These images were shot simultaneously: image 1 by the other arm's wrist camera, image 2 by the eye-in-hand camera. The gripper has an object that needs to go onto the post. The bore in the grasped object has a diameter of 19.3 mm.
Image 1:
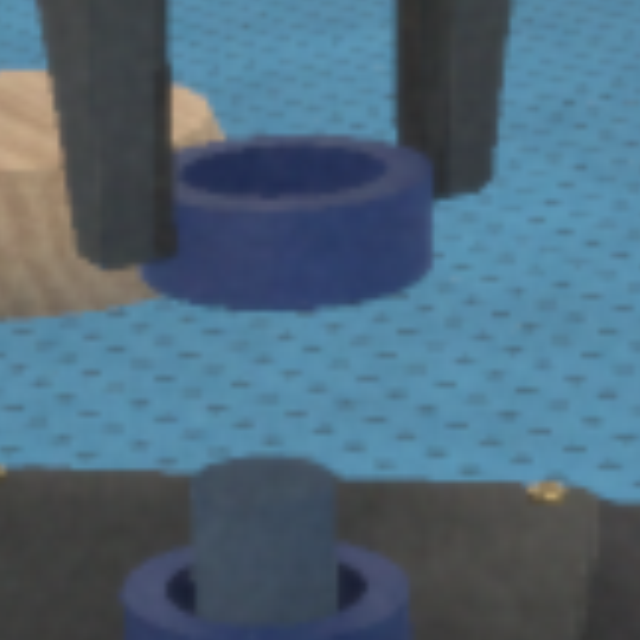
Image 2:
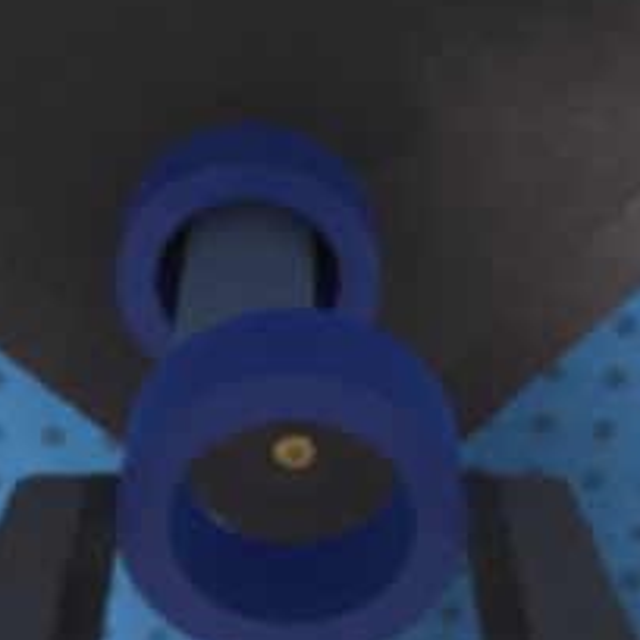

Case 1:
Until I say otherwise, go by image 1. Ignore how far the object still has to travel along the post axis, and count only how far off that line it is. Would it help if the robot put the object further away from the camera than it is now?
No
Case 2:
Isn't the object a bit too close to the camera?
No
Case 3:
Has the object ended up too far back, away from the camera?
Yes
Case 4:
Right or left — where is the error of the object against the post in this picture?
Right
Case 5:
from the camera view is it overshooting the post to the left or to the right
to the right
